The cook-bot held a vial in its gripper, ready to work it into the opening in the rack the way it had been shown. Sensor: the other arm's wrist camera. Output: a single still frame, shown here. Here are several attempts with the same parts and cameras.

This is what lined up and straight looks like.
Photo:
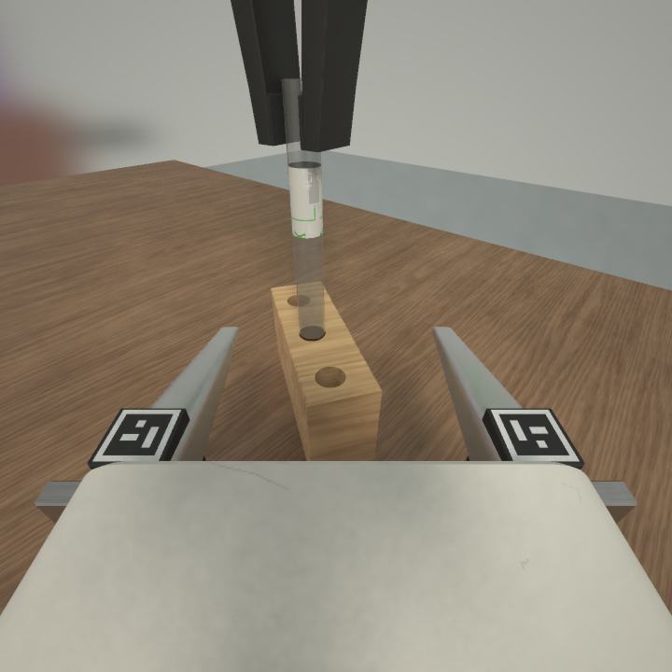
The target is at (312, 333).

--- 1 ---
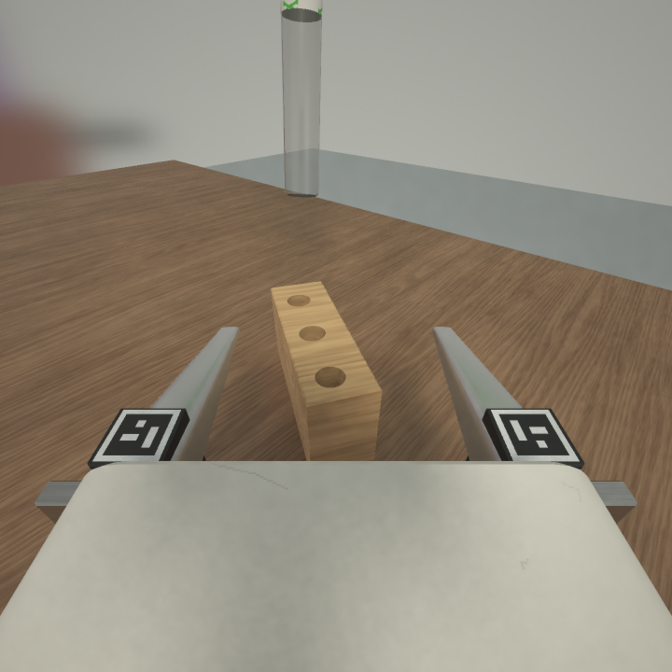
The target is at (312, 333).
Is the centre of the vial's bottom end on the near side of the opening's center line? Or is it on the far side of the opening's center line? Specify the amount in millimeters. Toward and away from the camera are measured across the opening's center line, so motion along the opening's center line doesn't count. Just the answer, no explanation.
near side, 5.8 mm
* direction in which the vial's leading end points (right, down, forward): [-0.04, 0.88, 0.46]

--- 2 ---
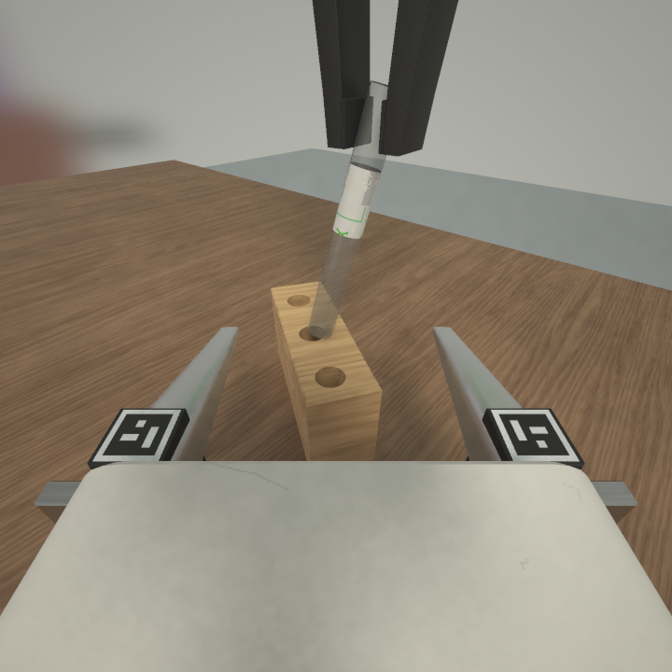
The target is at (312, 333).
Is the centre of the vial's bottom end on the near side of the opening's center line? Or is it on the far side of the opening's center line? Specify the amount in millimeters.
near side, 1.3 mm
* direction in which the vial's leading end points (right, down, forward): [-0.25, 0.80, 0.54]

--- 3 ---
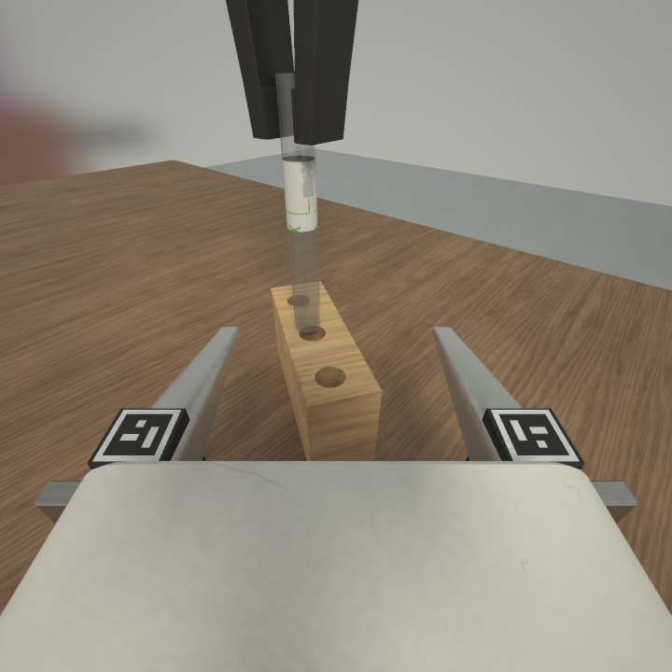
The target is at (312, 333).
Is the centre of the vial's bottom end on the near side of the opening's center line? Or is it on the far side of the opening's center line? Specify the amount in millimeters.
far side, 3.3 mm
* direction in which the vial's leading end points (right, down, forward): [0.00, 0.80, 0.60]

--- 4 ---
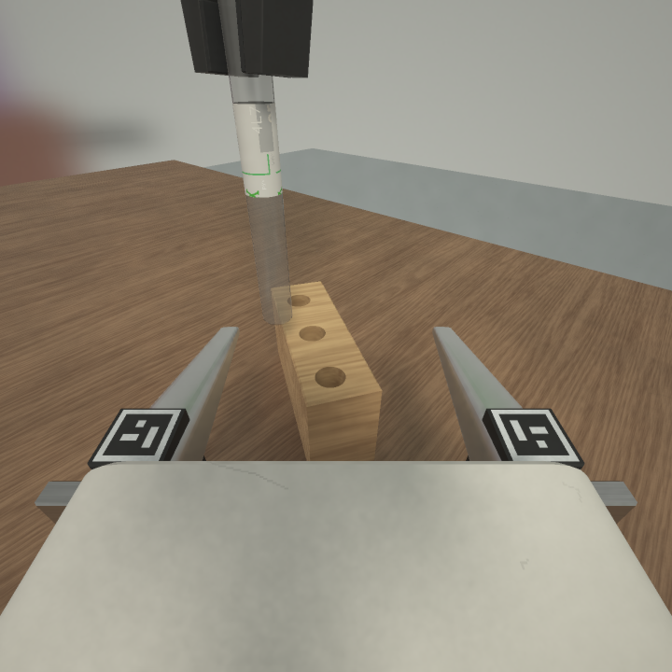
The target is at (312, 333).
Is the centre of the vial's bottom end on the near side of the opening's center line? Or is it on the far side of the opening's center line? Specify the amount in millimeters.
near side, 14.9 mm
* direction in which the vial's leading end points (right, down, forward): [0.00, 0.80, 0.60]

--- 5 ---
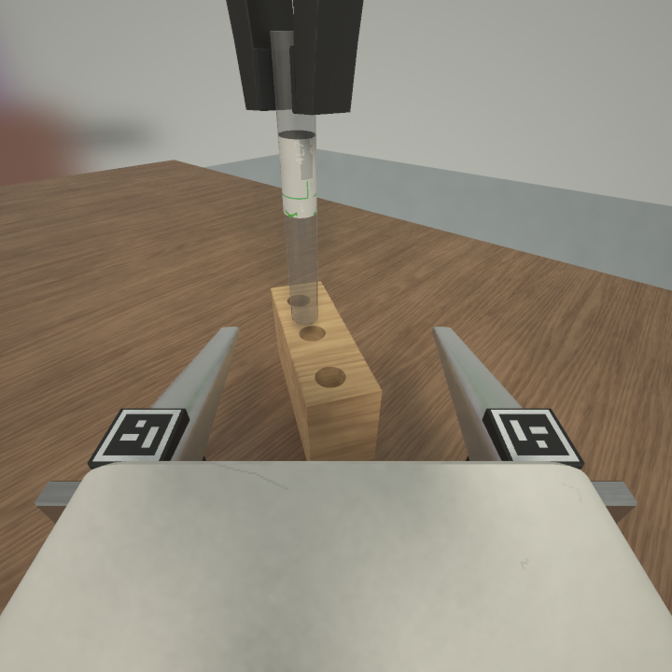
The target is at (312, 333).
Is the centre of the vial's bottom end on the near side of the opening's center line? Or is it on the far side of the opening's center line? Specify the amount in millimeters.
near side, 3.1 mm
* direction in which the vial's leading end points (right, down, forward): [-0.02, 0.75, 0.67]

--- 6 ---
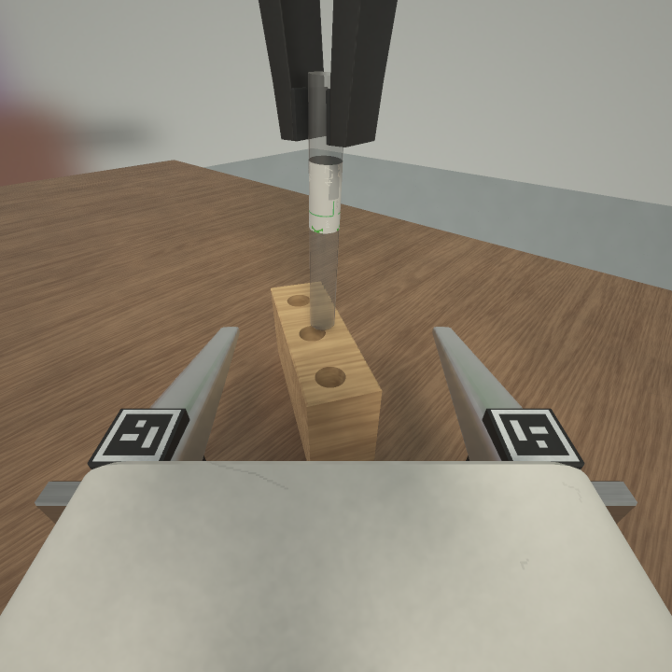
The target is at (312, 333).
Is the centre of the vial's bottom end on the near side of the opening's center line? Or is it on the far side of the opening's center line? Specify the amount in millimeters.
far side, 5.3 mm
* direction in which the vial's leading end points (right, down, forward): [-0.04, 0.76, 0.65]
